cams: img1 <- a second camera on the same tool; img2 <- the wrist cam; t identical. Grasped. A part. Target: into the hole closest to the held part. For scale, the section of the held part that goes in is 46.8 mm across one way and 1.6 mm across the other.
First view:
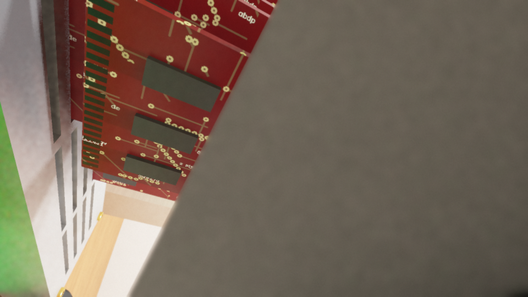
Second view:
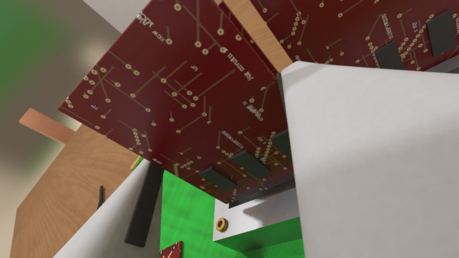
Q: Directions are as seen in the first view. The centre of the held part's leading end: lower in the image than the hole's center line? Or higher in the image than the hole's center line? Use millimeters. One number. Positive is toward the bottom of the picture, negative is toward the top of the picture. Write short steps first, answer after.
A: Leading end at (84, 96), hole at (51, 57)
Gap along the axis ≈ 7.0 mm
Pushed straight in, it lands at (44, 81)
Its miss has a component of 25.6 px toward the bottom of the picture
Scale that way ≈ 5.25 px/mm
Offset = 25.6 / 5.25 = 4.9 mm
So: 4.9
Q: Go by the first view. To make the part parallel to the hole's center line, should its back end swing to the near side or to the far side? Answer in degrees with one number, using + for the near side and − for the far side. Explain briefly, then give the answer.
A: If it were straight, the part would be seen about 73° from end-on
It's seen about 73° from end-on
Its back end leans 73 - 73 = 0°
So: 0
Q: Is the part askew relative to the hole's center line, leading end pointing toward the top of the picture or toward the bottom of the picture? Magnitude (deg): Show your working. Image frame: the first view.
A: Leading end at (84, 96)
20 mm back along its center line: (183, 132)
If it were straight, that would be at (183, 131)
The difference has a component of 0.3 px toward the bottom of the picture
At about 4.43 px/mm, that's 0.3 / 4.43 = 0.1 mm
Its back end leans asin(0.1 / 20) = 0° that way
So: 0 deg
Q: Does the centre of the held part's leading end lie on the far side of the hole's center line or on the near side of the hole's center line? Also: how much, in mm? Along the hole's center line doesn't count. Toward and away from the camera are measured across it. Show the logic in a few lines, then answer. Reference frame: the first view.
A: The first view: leading end at (84, 96), hole at (51, 57)
The second view: leading end at (275, 184), hole at (275, 188)
Let g be the gap along the axis, d the offset away from the first view's camera, and s the offset downward in the first view
s ≈ 4.9 mm
In the first view it looks 6.6 mm out along the axis: 0.92 g + 0.39 d - 0.02 s = 6.6
In the second view it looks -1.3 mm across the axis (down is positive): -0.99 d - 0.14 s = -1.3
Solving: g = 7.0 mm, d = 0.6 mm
So: far side, 0.6 mm
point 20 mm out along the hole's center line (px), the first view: (159, 99)
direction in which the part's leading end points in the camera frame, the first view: [-0.88, -0.34, -0.33]
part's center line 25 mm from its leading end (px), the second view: (231, 150)
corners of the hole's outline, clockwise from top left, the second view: (228, 202), (333, 162), (336, 169), (228, 208)
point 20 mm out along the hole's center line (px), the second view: (244, 165)
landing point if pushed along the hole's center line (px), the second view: (285, 191)
